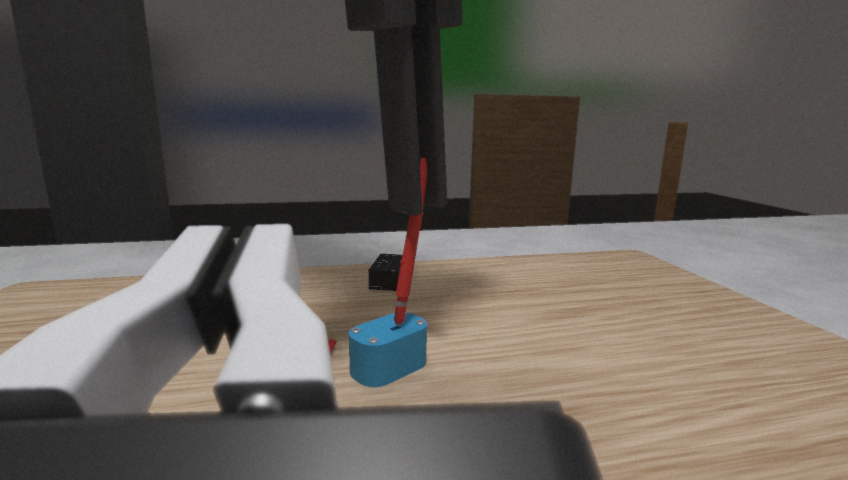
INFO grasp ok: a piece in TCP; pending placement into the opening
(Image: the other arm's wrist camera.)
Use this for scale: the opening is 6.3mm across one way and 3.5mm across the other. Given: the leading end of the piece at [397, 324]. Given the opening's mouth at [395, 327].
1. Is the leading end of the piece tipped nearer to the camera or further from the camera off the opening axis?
nearer
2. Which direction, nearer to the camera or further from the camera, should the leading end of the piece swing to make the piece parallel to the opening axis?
further
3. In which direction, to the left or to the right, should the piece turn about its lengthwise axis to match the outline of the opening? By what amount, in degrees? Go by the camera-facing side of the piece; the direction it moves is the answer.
Can't tell exactly from this view: probably between 6 degrees left and 38 degrees right. I'd look again from closer, or from another side.
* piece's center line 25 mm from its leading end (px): [405, 277]
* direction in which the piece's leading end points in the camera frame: [-0.17, 0.98, 0.09]
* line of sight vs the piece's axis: 74 degrees
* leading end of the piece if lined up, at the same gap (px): [395, 322]
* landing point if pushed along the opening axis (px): [397, 329]
